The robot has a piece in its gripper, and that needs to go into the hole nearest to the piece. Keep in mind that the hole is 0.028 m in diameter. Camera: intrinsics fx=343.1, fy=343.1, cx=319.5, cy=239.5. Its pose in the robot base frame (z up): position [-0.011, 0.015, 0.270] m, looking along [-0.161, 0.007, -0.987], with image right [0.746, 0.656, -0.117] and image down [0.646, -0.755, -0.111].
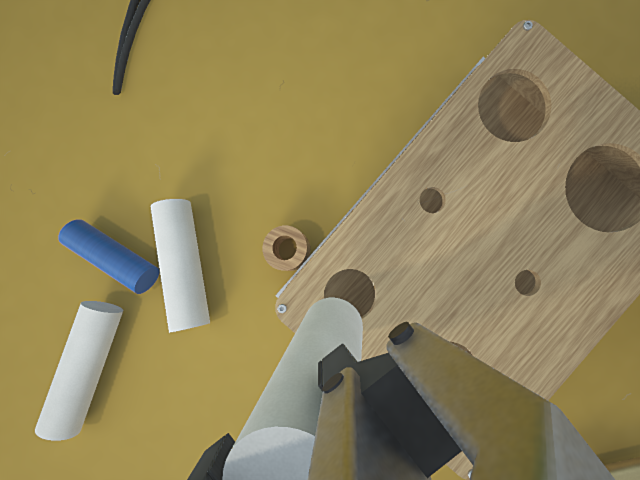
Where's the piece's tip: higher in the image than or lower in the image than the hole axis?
Lower

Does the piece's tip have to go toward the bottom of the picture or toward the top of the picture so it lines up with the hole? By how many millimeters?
Up, 11 mm

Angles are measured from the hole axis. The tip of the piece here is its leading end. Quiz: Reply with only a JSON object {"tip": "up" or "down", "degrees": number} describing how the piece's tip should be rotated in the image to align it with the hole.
{"tip": "down", "degrees": 7}

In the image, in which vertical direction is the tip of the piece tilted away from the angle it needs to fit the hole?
Up

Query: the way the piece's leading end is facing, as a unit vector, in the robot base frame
[-0.13, 0.19, -0.97]

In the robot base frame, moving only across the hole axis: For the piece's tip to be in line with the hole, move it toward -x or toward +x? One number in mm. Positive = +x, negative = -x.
0

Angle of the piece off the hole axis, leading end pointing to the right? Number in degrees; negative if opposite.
8

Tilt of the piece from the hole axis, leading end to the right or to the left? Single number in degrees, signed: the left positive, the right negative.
-8

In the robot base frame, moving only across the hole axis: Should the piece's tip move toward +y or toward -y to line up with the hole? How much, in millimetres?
+y, 15 mm

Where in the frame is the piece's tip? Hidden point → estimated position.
(333, 326)

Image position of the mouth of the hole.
(350, 295)

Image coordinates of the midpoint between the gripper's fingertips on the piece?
(294, 424)

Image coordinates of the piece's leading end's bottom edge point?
(333, 354)

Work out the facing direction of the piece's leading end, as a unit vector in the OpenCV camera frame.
[0.14, -0.12, 0.98]

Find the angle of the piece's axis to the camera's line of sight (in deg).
22°

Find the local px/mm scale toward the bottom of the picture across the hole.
1.9

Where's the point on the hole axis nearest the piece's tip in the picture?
(354, 302)

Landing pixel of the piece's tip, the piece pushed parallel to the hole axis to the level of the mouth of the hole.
(331, 316)
